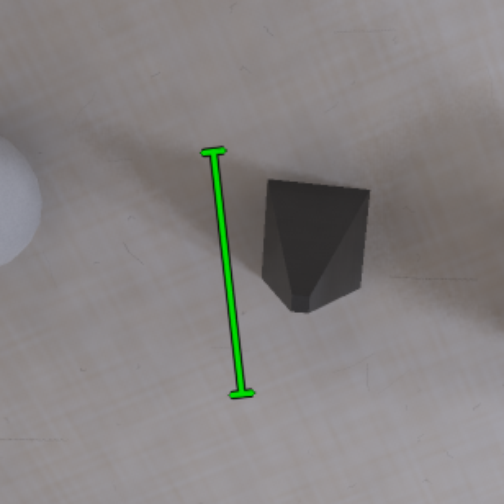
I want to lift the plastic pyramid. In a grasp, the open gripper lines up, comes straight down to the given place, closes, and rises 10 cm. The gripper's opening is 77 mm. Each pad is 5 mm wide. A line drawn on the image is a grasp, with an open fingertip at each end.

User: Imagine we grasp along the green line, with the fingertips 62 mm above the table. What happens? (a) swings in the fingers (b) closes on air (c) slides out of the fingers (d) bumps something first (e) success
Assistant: b
